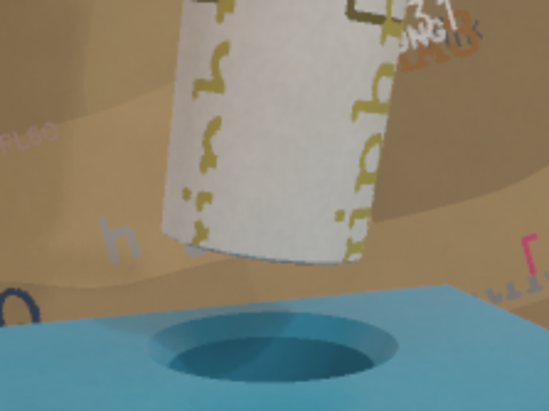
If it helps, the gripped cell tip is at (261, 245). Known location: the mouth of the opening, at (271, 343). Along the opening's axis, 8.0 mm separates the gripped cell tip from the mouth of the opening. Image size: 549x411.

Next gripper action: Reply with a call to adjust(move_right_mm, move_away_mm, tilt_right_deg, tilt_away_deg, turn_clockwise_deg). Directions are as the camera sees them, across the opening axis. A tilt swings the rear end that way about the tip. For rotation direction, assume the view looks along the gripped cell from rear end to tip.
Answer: adjust(0.9, -3.3, -8, -3, 0)
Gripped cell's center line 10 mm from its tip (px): (277, 125)
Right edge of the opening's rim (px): (375, 342)
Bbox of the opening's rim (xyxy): [167, 316, 376, 375]
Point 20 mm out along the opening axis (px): (273, 102)
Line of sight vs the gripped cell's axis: 82°
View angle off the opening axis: 74°
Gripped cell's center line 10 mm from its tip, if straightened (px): (261, 125)
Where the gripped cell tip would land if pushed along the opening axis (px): (261, 333)
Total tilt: 8°
